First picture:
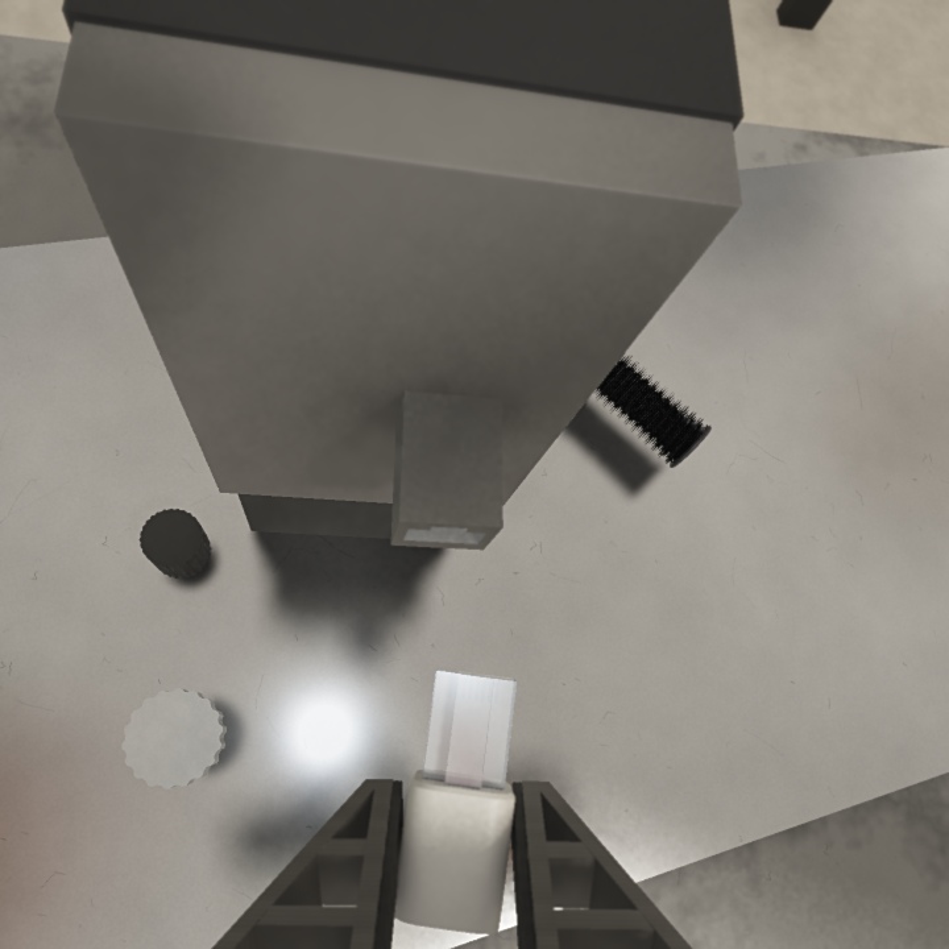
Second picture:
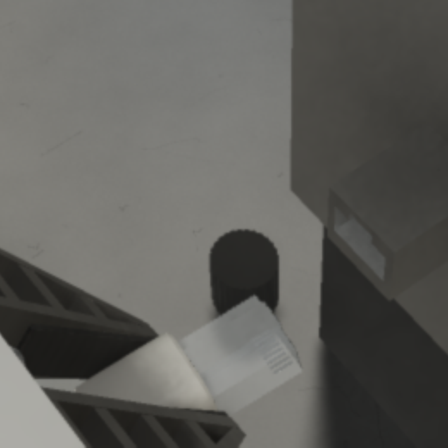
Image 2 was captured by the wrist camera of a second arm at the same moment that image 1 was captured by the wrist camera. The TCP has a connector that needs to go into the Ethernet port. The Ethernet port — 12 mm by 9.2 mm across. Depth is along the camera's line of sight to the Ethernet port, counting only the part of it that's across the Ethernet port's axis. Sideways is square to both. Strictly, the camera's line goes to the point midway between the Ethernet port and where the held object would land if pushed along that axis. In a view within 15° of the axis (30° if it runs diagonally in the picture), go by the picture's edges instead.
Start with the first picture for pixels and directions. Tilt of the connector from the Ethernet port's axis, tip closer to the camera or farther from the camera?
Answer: Closer

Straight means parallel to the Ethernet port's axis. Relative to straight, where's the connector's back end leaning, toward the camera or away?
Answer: It's leaning away from the camera.

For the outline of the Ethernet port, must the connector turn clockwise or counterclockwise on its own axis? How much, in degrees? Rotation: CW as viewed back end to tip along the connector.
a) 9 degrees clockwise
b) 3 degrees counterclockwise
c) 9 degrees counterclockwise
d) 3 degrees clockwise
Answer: a

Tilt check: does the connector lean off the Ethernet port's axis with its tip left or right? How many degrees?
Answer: 7 degrees right

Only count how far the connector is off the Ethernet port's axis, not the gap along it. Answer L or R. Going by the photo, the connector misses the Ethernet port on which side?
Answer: R

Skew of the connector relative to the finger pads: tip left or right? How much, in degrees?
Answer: 7 degrees right

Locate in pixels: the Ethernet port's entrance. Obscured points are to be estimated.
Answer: (444, 536)

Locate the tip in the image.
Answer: (476, 673)

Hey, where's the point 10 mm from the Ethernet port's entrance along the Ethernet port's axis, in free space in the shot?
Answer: (442, 600)

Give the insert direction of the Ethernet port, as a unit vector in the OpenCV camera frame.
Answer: [0.01, -0.95, 0.31]

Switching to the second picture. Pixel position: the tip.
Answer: (279, 332)

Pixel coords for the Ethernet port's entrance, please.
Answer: (359, 243)

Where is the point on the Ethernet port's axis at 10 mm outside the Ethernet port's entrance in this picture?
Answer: (311, 276)

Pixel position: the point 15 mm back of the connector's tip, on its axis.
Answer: (197, 382)

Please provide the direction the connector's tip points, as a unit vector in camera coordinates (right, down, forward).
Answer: [0.87, -0.47, 0.15]

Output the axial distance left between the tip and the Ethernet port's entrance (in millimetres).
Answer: 20.7

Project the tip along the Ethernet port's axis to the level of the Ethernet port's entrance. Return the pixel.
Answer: (380, 263)

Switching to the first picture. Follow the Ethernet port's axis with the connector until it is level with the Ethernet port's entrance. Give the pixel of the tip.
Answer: (477, 537)
